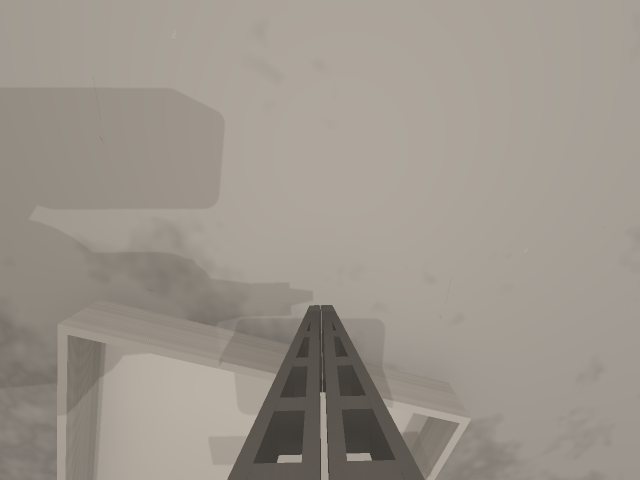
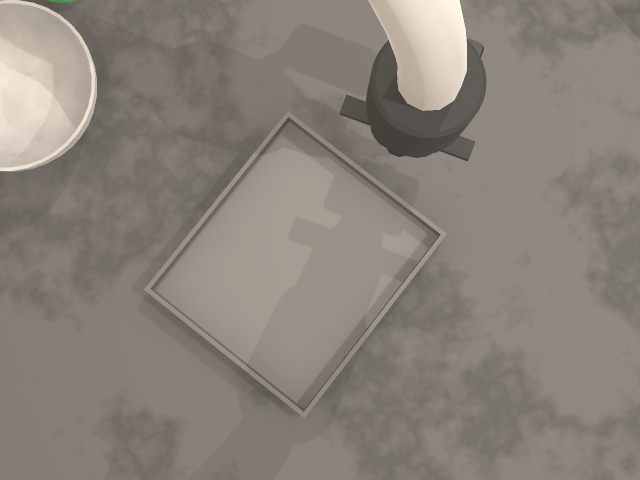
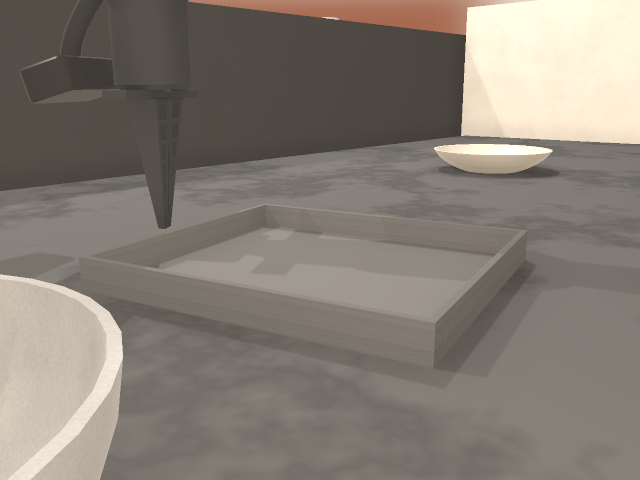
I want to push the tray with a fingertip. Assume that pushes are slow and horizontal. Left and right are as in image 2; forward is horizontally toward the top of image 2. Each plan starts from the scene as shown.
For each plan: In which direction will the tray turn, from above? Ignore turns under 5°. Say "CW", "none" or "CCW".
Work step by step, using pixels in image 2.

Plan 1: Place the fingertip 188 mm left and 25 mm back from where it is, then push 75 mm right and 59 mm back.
Center of mass: [296, 262]
Path: [192, 179] to [273, 243]
Looking along the push, its line passes 1 mm left of the center of mass.
That leaves almost no lever to turn it.
Answer: none

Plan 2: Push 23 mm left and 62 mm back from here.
Center of mass: [296, 262]
Path: [395, 152] to [370, 219]
Looking along the push, its line passes 50 mm left of the center of mass.
Pushing on the left turns it clockwise.
Answer: CW

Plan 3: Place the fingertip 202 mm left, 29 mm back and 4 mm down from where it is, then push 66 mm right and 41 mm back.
Center of mass: [296, 262]
Path: [177, 185] to [247, 229]
Looking along the push, its line passes 2 mm left of the center of mass.
That leaves almost no lever to turn it.
Answer: none
